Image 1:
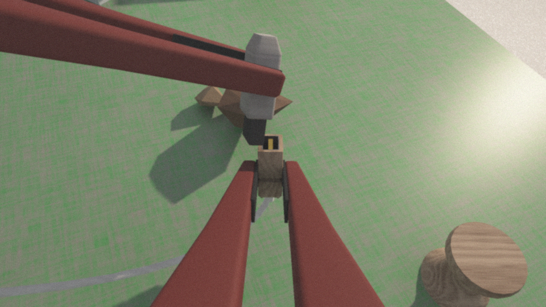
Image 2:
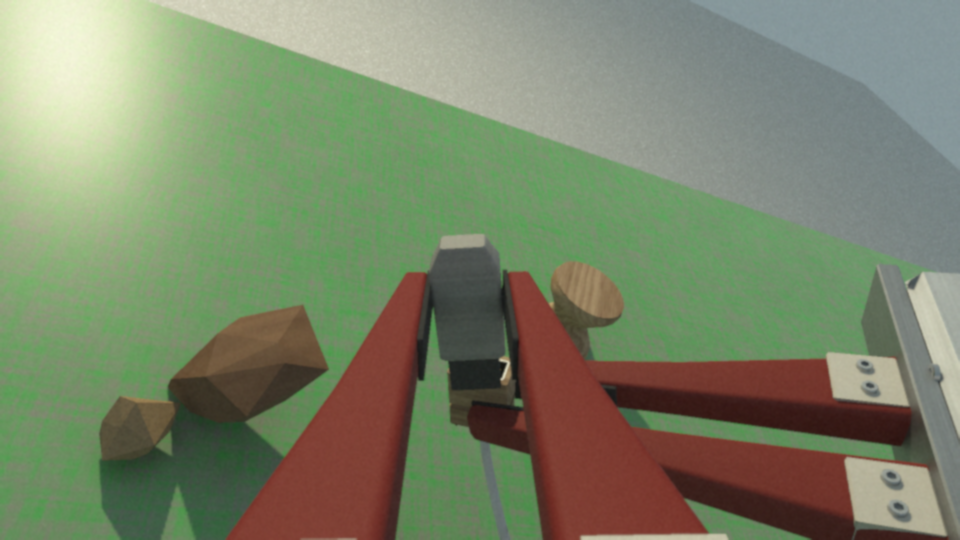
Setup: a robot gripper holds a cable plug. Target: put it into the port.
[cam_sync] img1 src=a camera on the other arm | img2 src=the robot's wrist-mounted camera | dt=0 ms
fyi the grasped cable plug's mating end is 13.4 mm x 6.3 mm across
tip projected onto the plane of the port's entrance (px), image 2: x=476, y=386
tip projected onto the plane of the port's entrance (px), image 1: x=252, y=143
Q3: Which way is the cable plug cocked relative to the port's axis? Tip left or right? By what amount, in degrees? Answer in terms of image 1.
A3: left, 6.9 degrees
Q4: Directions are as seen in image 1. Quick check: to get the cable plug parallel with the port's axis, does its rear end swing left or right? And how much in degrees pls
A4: left, 6.9 degrees
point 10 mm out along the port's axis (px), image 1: x=270, y=121
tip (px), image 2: x=476, y=382
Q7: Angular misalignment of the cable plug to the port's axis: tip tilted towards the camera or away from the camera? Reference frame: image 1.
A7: towards
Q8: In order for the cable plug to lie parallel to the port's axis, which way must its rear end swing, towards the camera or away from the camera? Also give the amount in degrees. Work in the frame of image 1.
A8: towards, 5.6 degrees
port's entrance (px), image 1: x=270, y=142
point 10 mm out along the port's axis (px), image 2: x=481, y=340
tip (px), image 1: x=252, y=140
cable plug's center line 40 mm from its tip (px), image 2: x=463, y=254
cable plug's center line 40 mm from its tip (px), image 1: x=264, y=44
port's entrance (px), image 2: x=481, y=365
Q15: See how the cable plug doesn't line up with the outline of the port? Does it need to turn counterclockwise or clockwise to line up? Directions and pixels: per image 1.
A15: clockwise
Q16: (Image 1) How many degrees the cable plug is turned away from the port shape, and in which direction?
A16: 16.0° counterclockwise
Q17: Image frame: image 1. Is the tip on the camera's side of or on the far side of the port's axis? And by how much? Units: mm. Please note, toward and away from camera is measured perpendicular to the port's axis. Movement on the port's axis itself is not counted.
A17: camera's side, 0.6 mm
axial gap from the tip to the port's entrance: 1.4 mm
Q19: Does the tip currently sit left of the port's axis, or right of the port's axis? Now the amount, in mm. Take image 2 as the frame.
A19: left, 1.6 mm
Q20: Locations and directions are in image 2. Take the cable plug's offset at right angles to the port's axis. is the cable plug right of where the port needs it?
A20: no
